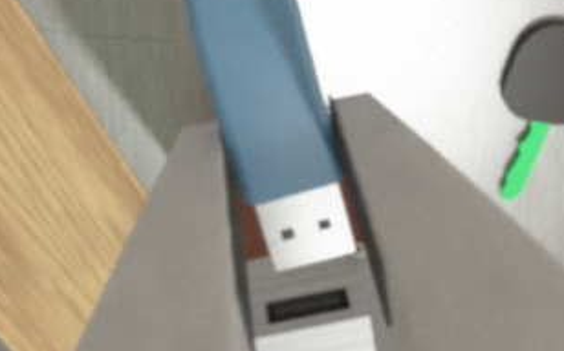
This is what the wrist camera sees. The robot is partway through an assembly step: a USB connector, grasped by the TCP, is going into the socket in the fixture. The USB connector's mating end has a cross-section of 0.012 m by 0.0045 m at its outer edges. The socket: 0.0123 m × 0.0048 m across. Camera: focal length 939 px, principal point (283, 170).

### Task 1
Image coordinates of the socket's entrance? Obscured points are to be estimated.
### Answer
(307, 305)
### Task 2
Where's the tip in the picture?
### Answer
(314, 254)
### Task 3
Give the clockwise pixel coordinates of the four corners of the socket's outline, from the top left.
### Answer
(264, 303), (346, 287), (351, 308), (267, 325)
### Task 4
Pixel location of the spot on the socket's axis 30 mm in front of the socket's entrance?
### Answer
(272, 134)
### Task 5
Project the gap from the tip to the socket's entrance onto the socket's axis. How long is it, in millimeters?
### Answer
8 mm
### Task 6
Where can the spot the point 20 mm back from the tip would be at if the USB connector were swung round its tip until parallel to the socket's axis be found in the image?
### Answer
(292, 138)
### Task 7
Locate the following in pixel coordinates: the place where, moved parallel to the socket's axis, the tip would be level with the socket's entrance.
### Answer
(321, 295)
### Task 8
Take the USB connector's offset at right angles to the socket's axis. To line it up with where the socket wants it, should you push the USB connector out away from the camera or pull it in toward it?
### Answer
Pull in
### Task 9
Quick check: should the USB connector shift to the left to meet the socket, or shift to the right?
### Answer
It should shift to the left.
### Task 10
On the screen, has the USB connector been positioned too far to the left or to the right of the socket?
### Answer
It has been positioned too far to the right.
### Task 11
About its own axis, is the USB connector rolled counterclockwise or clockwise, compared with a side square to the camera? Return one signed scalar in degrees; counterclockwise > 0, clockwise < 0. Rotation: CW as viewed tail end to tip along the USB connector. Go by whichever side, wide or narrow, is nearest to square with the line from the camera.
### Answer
-2
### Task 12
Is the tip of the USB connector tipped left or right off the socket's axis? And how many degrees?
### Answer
4° right
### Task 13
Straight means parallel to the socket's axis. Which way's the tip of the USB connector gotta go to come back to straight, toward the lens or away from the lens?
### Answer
Away
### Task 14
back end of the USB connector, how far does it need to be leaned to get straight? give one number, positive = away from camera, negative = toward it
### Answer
-7°
